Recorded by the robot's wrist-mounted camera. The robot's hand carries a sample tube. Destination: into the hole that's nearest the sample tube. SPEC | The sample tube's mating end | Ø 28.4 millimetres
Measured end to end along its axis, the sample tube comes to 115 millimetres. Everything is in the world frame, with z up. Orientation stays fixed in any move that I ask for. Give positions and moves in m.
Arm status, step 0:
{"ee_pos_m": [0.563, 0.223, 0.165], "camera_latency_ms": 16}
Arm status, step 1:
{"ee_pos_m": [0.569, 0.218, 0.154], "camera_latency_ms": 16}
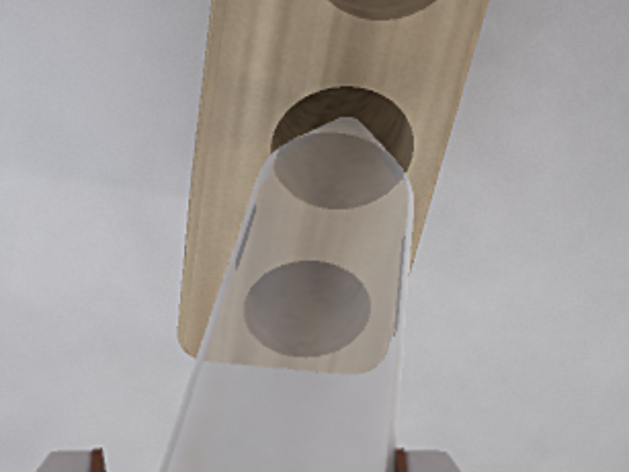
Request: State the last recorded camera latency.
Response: 16 ms

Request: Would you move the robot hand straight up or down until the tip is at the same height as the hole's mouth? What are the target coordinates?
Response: [0.569, 0.218, 0.153]
